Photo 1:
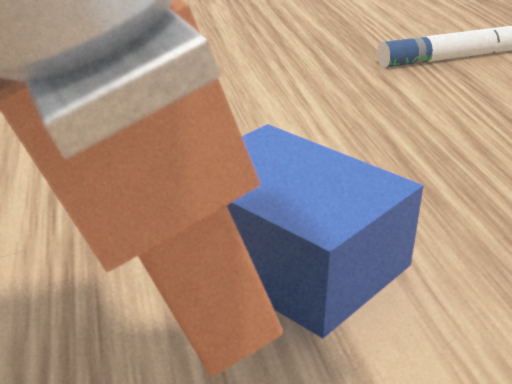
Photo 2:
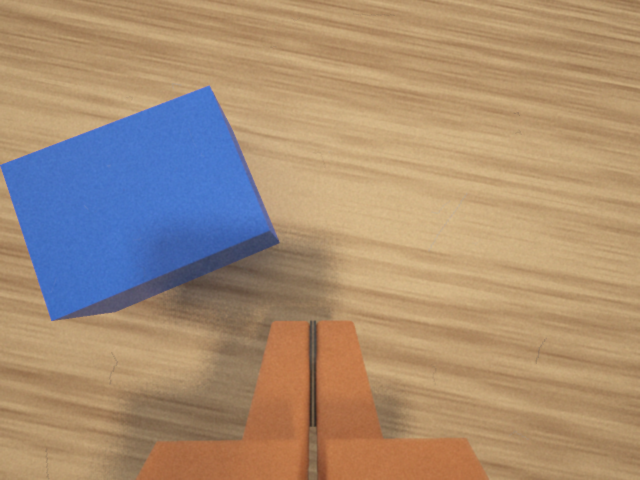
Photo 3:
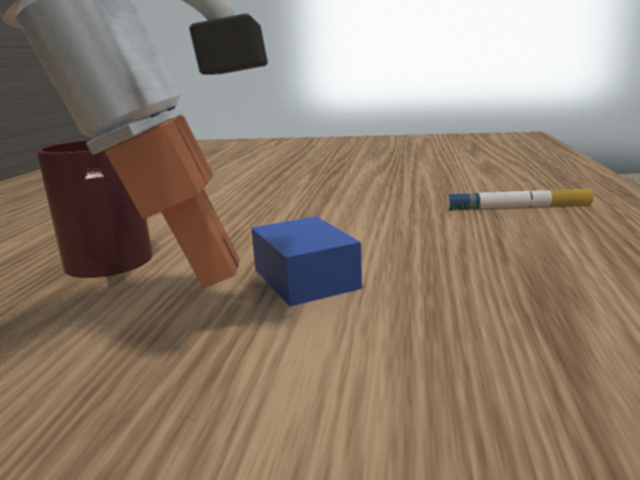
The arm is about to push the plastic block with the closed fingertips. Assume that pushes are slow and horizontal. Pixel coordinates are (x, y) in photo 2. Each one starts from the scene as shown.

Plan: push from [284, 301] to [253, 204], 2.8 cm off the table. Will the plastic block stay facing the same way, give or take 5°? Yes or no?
No

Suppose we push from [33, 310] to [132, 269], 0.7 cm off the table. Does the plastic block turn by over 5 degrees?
Yes.

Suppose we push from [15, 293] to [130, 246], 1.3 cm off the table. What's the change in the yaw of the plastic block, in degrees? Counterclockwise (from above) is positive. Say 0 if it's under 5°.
8

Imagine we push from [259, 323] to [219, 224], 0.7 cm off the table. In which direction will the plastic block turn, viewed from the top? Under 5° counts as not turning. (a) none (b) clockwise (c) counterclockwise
c

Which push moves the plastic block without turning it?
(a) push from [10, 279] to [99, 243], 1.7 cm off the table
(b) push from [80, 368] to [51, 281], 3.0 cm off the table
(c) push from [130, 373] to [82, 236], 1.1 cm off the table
(a)
